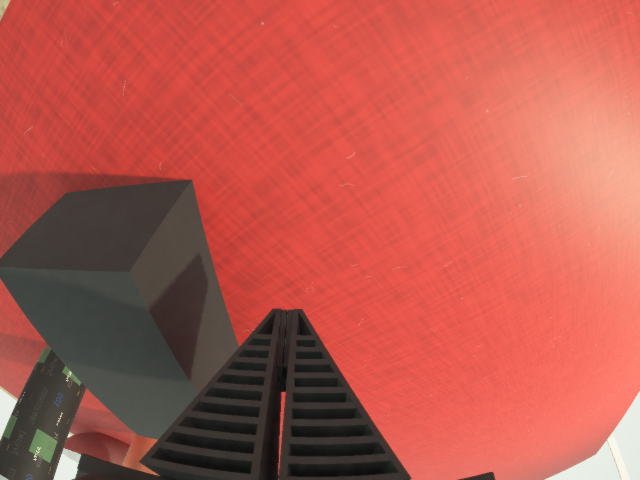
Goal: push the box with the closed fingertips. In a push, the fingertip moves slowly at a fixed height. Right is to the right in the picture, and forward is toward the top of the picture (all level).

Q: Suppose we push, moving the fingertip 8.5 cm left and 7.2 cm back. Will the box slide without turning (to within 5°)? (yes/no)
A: no

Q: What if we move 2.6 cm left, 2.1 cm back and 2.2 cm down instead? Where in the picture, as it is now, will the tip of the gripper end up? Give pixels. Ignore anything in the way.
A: (239, 315)
